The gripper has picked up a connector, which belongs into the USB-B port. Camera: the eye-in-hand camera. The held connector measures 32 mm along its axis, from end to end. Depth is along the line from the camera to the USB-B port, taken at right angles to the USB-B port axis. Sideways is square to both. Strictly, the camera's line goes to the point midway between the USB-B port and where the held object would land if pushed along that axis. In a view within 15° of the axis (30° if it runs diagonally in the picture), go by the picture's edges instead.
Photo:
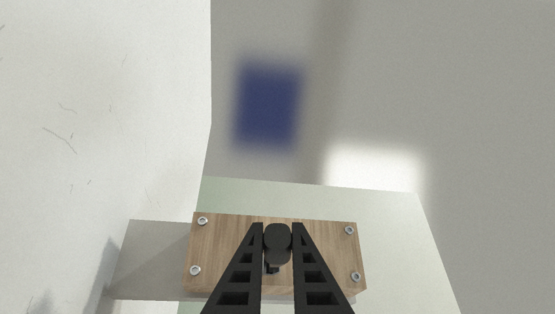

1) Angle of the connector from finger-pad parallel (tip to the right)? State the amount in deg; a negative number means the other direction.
0
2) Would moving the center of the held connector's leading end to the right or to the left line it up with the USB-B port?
left
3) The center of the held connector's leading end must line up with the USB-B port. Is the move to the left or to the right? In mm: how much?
left, 1.2 mm
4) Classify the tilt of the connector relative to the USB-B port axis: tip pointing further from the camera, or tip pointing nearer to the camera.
further
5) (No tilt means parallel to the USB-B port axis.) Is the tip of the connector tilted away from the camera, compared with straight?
Yes
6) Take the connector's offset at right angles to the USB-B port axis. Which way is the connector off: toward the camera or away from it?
Away from the camera, 1.0 mm.
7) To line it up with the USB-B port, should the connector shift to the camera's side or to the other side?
the camera's side
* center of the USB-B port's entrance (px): (271, 265)
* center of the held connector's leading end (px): (277, 258)
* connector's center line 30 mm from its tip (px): (277, 237)
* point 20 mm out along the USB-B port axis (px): (277, 253)
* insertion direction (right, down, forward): [-0.16, 0.57, 0.81]
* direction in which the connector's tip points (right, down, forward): [0.00, 0.57, 0.82]
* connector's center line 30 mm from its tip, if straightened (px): (289, 237)
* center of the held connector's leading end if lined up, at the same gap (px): (274, 259)
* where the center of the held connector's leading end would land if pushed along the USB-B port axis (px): (274, 264)
